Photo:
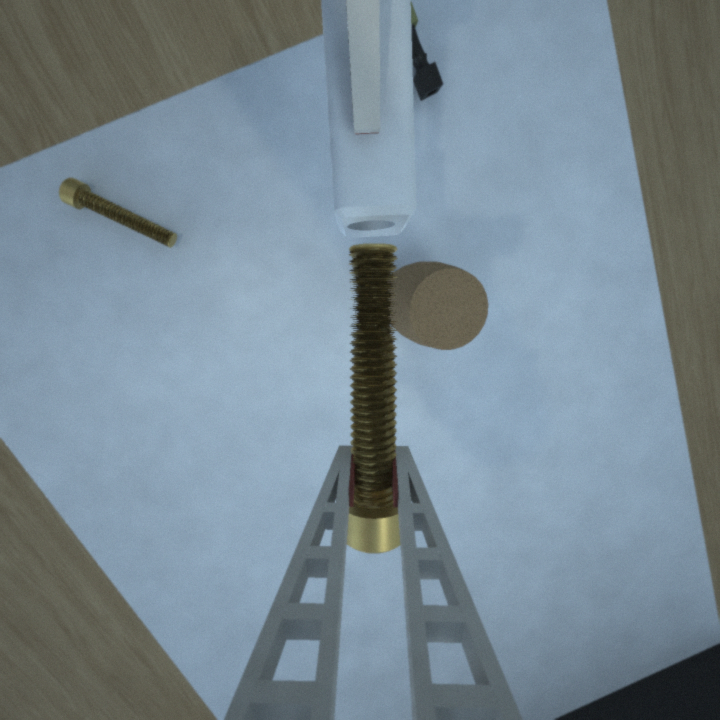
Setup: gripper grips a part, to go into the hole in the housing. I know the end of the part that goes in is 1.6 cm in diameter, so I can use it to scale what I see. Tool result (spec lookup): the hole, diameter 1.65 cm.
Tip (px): (373, 246)
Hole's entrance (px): (371, 225)
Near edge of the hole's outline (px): (370, 220)
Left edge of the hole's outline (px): (347, 227)
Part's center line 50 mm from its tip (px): (373, 400)
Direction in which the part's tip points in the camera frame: [-0.01, -0.99, -0.15]
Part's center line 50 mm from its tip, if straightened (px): (380, 399)
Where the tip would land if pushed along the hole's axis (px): (371, 218)
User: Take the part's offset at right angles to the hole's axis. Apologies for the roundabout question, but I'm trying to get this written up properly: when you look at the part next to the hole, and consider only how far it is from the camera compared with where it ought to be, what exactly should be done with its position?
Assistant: Move it farther from the camera
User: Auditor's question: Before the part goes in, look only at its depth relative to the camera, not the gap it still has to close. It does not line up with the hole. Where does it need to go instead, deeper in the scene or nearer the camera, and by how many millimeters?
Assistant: Deeper in the scene, 11 mm
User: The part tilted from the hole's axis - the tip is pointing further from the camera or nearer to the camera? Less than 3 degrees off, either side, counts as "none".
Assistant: none
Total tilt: 2.6 degrees
